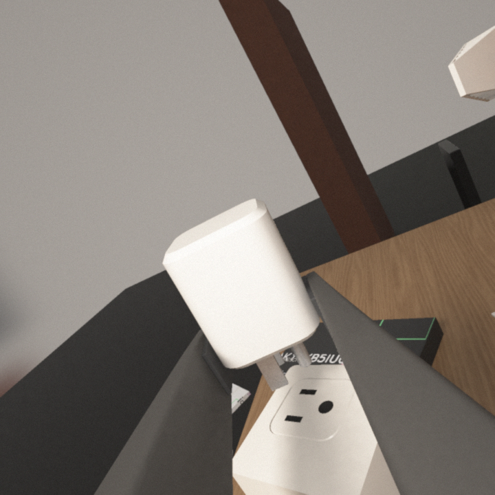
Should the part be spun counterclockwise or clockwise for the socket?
Clockwise
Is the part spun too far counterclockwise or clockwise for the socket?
Counterclockwise
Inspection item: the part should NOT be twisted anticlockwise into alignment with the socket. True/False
True
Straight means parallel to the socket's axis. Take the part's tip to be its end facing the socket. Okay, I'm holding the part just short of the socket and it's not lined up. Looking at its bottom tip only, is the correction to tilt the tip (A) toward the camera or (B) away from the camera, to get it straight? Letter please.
A
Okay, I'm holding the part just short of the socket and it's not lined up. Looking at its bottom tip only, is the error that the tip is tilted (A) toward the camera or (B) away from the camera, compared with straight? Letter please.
B
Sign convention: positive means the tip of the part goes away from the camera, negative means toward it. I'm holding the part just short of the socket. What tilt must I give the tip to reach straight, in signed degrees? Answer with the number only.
-2
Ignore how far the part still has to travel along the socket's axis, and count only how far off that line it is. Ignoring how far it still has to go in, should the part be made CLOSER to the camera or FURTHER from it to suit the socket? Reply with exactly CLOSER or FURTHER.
CLOSER
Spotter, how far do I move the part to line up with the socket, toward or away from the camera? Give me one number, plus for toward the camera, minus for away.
+3.2 mm
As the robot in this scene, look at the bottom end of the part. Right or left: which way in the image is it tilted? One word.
left
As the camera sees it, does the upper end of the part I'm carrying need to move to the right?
No
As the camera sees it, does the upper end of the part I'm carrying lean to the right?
Yes
